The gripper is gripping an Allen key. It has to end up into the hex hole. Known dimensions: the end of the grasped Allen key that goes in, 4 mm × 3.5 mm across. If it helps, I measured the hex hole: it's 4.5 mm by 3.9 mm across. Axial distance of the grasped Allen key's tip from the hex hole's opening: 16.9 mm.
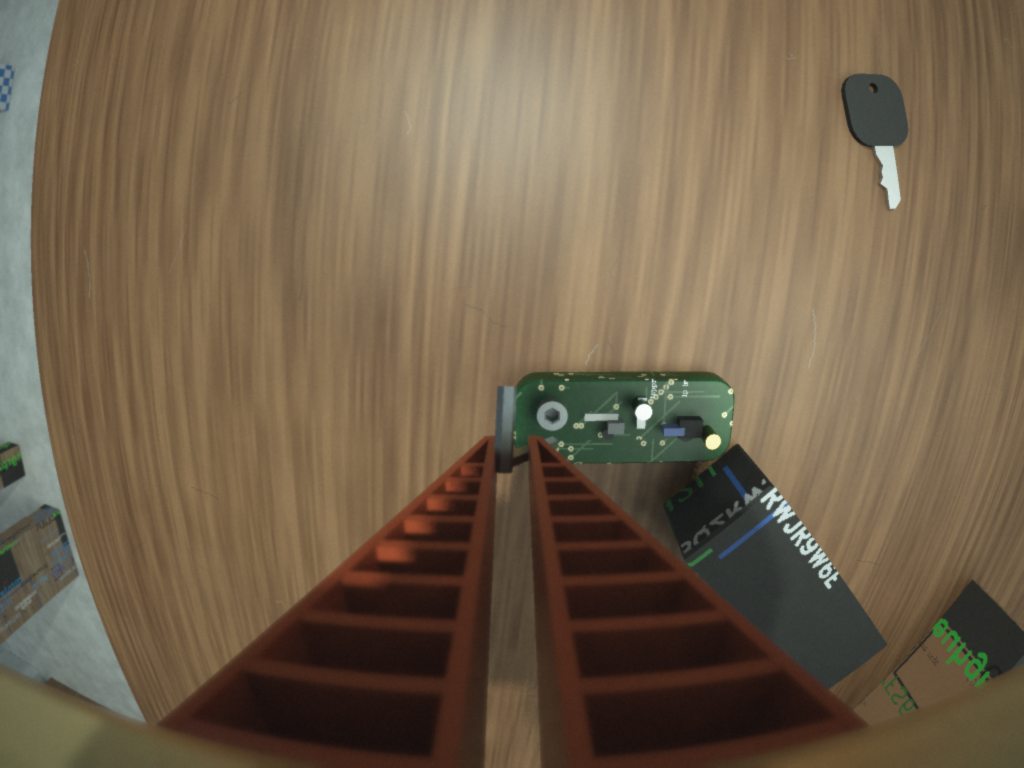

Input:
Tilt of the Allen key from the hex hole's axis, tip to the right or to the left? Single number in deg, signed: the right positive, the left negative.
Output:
+13
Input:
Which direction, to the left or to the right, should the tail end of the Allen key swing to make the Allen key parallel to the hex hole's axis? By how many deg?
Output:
13° right
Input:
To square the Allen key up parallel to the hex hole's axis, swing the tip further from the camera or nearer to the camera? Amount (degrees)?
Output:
17° nearer
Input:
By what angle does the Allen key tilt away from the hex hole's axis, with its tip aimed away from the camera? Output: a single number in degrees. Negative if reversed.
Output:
+17
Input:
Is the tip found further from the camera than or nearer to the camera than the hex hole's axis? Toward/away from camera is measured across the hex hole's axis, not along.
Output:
Further
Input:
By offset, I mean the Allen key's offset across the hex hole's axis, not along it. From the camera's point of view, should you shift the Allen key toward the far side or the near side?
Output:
The near side
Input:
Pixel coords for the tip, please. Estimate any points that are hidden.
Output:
(552, 443)
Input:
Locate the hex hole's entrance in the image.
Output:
(552, 416)
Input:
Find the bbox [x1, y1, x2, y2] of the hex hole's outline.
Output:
[546, 409, 558, 422]
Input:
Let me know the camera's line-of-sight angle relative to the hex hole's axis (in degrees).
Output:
19
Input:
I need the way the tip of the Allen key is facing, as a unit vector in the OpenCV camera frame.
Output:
[0.30, 0.02, 0.95]
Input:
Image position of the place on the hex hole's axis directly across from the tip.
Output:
(552, 436)
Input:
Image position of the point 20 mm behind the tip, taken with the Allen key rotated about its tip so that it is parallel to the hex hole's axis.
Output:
(553, 473)
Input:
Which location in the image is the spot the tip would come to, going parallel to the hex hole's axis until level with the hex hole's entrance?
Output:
(552, 423)
